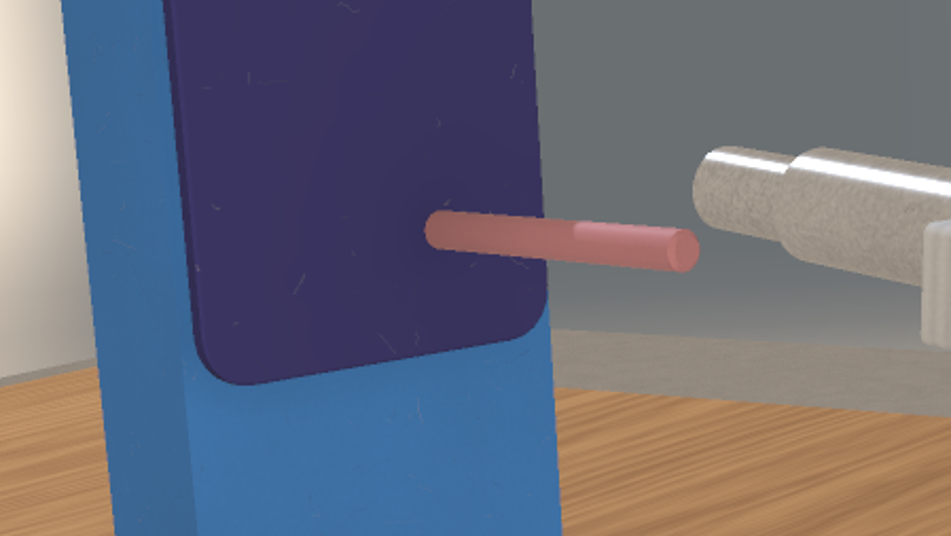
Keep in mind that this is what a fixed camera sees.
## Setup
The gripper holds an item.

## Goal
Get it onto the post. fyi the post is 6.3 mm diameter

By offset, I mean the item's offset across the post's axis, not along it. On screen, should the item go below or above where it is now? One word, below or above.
below

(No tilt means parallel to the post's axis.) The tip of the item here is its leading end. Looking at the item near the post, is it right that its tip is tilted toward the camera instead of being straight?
No

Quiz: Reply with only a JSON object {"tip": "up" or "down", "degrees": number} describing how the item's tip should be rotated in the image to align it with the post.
{"tip": "down", "degrees": 5}

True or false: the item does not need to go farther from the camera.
False

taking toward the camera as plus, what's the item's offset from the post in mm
+1.5 mm

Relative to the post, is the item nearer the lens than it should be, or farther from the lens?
Nearer
